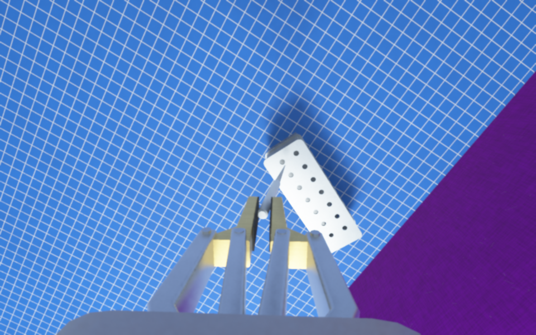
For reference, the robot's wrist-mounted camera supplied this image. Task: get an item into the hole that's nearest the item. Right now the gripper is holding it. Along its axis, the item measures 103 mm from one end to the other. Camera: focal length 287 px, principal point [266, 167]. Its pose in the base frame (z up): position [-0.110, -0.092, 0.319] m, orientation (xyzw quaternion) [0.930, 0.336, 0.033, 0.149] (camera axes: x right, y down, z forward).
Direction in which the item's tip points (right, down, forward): [0.19, -0.29, 0.94]
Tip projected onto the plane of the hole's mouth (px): [284, 162]
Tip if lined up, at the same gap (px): [282, 165]
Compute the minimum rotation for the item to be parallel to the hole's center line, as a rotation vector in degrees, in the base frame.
[-6, 7, 0]
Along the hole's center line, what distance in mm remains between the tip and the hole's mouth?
Hard to tell from this far: roughly 0 to 24 mm. A closer look would help.
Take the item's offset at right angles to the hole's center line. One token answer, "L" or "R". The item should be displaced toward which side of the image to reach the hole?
L
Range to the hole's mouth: 27.9 cm
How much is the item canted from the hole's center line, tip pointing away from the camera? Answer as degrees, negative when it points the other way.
1
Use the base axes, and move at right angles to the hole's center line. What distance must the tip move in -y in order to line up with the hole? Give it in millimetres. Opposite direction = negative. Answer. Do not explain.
1.4
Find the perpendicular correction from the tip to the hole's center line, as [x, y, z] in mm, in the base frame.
[-1.9, -1.4, 0.0]
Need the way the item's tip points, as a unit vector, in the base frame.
[0.12, 0.10, -0.99]
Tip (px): [284, 165]
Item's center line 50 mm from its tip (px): [276, 184]
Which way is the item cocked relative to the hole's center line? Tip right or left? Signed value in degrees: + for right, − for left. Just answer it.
9
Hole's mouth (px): [282, 161]
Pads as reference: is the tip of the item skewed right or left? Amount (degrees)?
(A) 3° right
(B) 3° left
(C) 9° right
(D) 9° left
C
